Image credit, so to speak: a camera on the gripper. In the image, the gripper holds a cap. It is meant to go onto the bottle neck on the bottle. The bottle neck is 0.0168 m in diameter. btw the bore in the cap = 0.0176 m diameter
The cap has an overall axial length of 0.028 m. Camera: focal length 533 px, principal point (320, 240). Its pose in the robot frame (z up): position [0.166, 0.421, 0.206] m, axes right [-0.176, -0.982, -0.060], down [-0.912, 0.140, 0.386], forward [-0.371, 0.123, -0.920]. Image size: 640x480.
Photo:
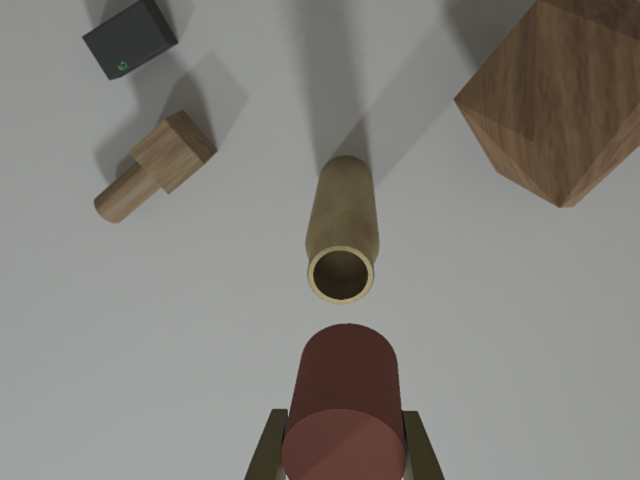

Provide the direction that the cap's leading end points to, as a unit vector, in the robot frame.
[-0.04, -0.02, -1.00]
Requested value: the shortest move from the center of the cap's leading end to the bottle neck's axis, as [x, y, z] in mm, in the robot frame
[11.2, 0.6, 0.0]
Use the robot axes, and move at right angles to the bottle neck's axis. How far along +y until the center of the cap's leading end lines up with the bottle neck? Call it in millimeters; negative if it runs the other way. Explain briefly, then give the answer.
Move right ≈ -2.7 mm, along [-0.19, -0.98, 0.00]
Move to the far side ≈ -10.8 mm, along [-0.98, 0.19, 0.00]
y: -2.7 × -0.98 + -10.8 × 0.19 = 0.6 mm
Answer: 0.6
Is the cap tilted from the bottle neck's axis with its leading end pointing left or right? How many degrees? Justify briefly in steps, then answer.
Leading end at (348, 365)
20 mm back along its center line: (344, 427)
If it were straight, that would be at (347, 430)
The difference has a component of 2.8 px left
At about 5.44 px/mm, that's 2.8 / 5.44 = 0.5 mm
Its rear end leans asin(0.5 / 20) = 1° that way, so its leading end points right
Answer: right, 1°
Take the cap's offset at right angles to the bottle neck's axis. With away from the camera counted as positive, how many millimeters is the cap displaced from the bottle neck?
10.8 mm
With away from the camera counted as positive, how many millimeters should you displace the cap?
-10.8 mm
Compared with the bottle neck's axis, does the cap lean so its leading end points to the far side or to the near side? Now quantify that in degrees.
far side, 2°
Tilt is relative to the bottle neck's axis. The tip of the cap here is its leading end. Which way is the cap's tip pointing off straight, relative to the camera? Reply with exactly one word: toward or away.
away
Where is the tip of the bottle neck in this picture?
(340, 275)
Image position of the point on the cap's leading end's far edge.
(347, 404)
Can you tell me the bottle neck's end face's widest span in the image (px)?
67 px
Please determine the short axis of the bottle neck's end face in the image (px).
60 px
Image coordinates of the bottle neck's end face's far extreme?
(339, 305)
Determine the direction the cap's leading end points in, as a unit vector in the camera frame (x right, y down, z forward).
[0.09, -0.36, 0.93]
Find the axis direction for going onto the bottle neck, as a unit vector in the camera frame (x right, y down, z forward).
[0.06, -0.39, 0.92]
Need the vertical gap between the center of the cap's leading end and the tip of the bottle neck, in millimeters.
21.8 mm
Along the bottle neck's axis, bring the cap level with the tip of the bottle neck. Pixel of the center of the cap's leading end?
(349, 313)
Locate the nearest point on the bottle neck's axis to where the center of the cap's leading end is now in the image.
(337, 321)
